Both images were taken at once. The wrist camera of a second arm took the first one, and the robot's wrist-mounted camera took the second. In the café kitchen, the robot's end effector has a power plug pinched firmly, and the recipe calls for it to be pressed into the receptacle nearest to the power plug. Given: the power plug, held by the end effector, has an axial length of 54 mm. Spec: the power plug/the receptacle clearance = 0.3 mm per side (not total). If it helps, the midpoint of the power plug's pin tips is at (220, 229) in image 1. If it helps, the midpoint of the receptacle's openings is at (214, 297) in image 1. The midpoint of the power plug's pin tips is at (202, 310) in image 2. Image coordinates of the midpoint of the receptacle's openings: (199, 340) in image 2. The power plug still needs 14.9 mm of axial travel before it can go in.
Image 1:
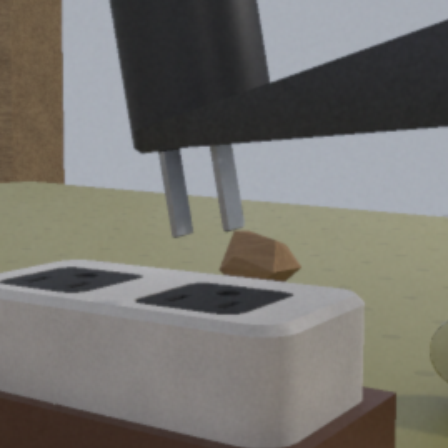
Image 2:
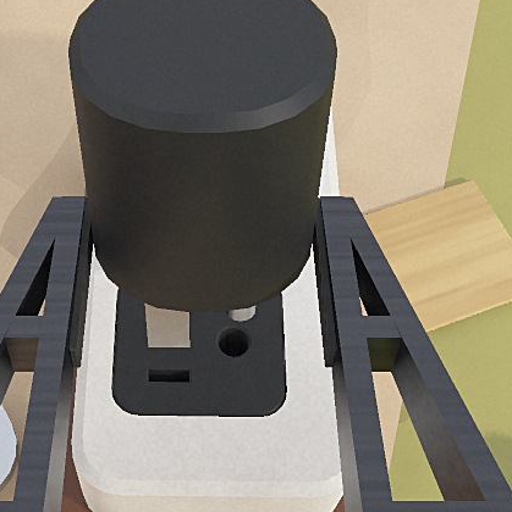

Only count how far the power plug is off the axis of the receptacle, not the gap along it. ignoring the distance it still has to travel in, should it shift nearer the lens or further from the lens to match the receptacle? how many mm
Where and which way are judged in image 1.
further from the lens, 1 mm
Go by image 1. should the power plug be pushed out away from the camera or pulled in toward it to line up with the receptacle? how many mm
pushed out away from the camera, 1 mm
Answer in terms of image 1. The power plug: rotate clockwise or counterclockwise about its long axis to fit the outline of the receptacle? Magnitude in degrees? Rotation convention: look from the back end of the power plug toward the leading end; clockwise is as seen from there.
0 degrees
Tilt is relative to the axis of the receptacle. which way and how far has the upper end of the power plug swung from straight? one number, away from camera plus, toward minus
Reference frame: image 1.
+3°
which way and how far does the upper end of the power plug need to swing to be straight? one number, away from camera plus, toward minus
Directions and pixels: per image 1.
-3°
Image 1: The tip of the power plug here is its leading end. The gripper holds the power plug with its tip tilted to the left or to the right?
The tip is tilted to the right.
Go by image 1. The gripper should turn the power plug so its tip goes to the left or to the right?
So the tip goes to the left.
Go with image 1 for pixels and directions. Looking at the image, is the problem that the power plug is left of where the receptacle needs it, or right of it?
It's right of it.
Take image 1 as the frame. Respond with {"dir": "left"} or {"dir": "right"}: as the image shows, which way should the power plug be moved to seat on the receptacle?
{"dir": "left"}
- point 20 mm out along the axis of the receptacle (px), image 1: (214, 205)
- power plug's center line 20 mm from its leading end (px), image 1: (205, 137)
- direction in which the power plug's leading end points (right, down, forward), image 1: [0.16, 0.99, 0.04]
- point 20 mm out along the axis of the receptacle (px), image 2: (203, 287)
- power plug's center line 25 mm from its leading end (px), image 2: (202, 204)
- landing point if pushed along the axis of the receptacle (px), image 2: (199, 348)
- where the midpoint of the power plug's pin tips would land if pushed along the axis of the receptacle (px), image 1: (220, 298)
